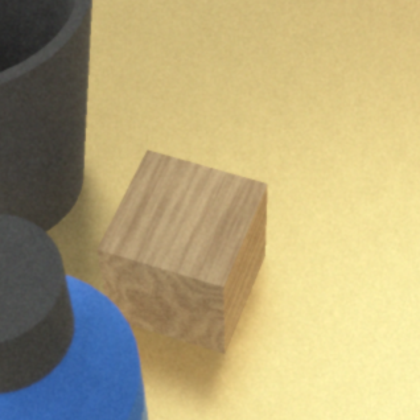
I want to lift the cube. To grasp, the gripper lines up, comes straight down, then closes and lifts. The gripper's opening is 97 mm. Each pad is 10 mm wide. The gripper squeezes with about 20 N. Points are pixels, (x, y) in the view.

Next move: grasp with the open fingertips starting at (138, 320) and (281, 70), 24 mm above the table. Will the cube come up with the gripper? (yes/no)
yes
